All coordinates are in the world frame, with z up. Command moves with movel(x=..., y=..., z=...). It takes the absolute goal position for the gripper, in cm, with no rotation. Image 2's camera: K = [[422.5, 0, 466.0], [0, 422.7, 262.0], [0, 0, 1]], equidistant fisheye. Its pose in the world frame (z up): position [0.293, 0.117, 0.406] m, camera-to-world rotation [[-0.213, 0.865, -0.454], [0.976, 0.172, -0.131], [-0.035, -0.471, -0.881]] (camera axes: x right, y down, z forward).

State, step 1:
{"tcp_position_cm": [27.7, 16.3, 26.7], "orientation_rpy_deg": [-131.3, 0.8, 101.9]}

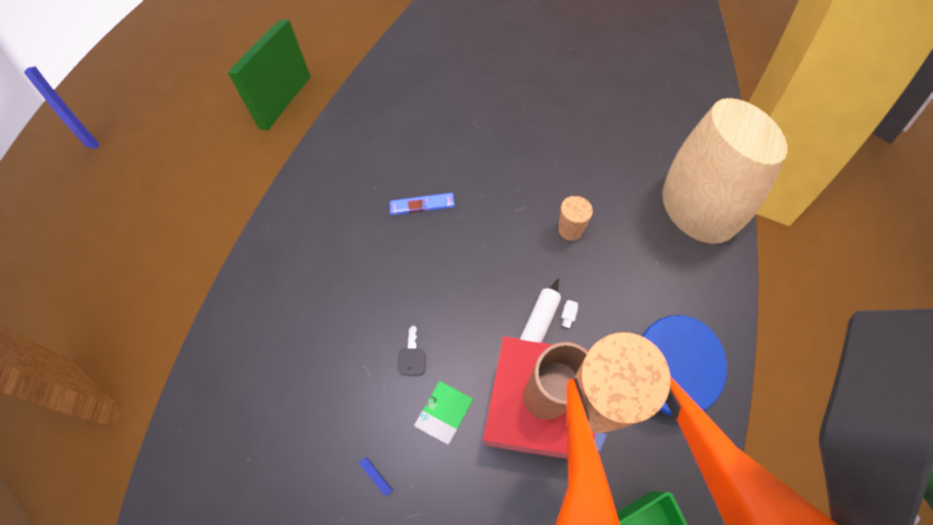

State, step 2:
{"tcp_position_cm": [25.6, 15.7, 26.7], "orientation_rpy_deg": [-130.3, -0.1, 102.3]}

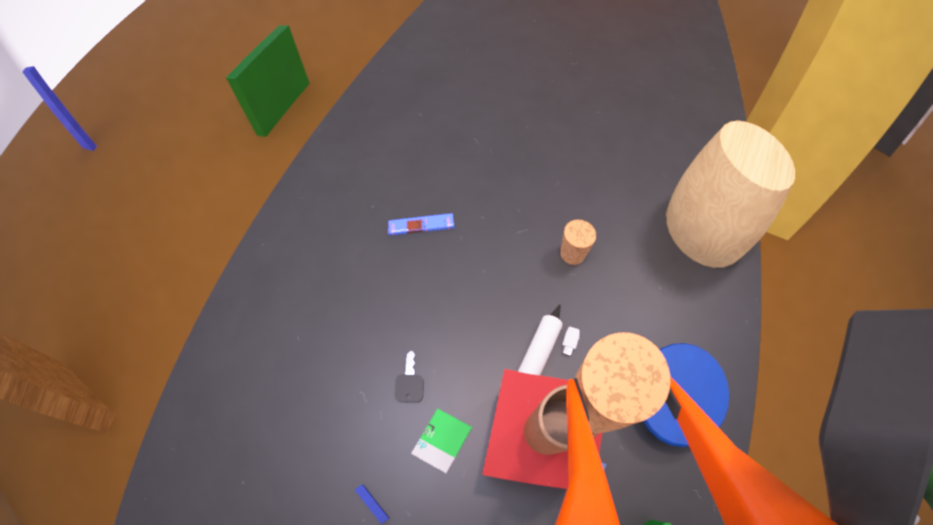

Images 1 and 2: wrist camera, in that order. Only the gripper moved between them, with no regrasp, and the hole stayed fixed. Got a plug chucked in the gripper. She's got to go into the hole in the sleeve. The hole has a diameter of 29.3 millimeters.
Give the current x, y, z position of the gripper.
[25.6, 15.7, 26.7]

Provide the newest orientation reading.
[-130.3, -0.1, 102.3]

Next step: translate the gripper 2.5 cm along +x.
movel(x=28.1, y=15.7, z=26.7)

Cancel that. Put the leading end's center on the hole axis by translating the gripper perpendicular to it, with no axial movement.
movel(x=25.6, y=15.5, z=26.7)

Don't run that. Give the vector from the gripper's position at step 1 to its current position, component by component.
[-2.1, -0.6, 0.0]
